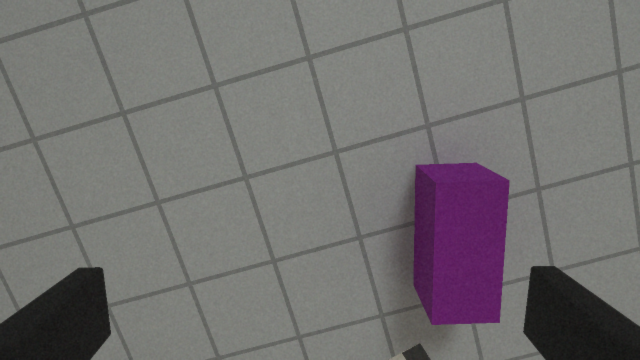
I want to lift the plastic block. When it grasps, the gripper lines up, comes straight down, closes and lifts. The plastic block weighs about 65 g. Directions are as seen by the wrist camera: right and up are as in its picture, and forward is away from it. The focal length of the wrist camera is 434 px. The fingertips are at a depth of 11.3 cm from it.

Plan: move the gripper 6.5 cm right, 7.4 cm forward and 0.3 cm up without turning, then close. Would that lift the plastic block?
Yes.
